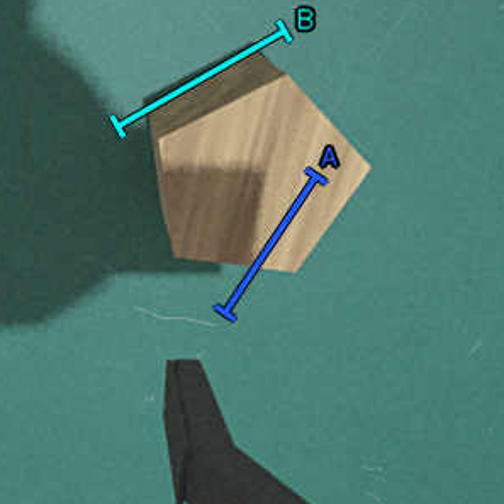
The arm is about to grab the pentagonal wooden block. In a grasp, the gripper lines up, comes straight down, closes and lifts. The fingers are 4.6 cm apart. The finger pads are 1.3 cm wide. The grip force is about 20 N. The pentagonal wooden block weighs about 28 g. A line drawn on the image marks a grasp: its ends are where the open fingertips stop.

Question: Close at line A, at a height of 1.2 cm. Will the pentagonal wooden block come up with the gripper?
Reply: No.
